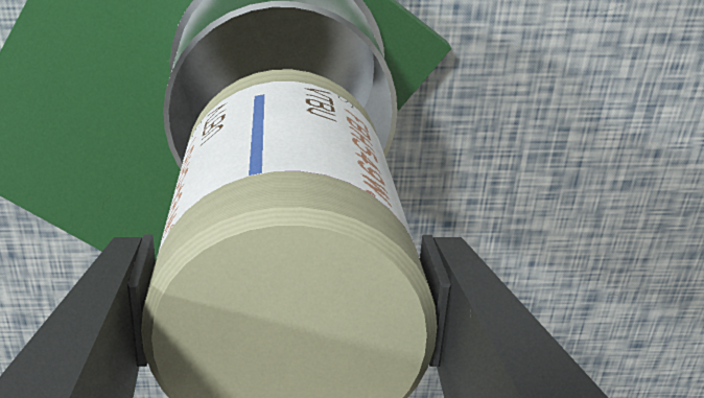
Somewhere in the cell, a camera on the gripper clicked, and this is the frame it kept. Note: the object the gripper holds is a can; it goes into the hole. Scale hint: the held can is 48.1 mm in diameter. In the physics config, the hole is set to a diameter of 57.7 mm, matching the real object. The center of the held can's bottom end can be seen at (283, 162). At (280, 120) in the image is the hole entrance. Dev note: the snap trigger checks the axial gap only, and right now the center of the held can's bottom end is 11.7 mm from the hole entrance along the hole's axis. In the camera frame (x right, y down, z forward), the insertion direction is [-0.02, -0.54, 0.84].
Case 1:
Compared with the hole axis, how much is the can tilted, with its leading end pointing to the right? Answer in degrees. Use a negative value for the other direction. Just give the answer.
1

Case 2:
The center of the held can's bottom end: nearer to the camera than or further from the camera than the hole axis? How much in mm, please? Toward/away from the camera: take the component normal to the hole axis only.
Further, 6.4 mm

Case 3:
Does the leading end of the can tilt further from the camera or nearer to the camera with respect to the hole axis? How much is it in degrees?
Further, 3°

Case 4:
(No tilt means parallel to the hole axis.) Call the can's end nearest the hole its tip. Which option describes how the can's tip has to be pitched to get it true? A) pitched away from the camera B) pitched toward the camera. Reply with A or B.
B

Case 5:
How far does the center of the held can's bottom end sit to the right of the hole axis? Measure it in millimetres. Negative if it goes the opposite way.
0.1
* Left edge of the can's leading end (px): (196, 167)
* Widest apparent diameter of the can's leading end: 176 px
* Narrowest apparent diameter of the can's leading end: 163 px
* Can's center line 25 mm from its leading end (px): (284, 206)
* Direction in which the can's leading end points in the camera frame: [0.00, -0.50, 0.87]
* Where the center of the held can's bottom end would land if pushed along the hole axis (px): (282, 143)
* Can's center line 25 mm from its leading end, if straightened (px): (286, 211)
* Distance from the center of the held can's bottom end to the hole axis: 6.4 mm
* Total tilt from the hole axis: 3°
